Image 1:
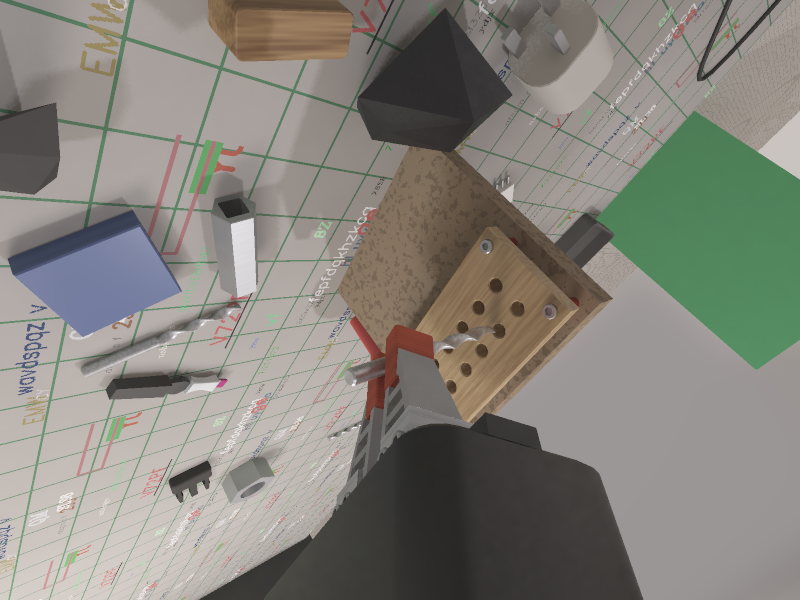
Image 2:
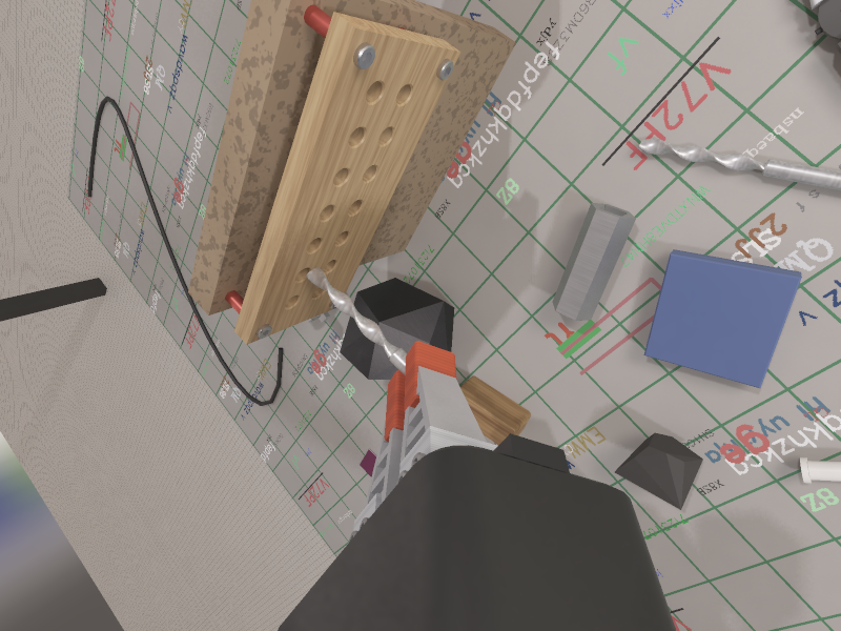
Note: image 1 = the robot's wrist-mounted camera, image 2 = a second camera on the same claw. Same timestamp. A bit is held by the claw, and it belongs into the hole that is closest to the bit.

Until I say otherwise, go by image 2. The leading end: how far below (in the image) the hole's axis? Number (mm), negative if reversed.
-3.2
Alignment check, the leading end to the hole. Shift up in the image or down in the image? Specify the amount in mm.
3.2 mm down
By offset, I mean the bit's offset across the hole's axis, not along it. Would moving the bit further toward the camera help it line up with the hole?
Yes
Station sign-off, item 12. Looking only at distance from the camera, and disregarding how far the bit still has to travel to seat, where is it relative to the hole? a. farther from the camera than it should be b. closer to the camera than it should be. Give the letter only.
a
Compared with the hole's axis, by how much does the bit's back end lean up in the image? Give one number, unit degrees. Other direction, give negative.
0
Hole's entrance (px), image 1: (498, 330)
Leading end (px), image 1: (490, 329)
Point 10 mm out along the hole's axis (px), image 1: (484, 335)
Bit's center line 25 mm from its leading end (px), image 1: (453, 341)
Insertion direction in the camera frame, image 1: [0.70, -0.15, 0.70]
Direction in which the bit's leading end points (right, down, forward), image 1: [0.70, -0.15, 0.70]
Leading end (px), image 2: (312, 271)
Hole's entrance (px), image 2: (303, 275)
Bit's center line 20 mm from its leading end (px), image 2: (349, 309)
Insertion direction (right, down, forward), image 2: [-0.70, -0.66, 0.26]
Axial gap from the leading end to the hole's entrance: 1.2 mm
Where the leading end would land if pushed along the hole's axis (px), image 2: (310, 269)
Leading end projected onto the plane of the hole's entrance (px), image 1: (491, 328)
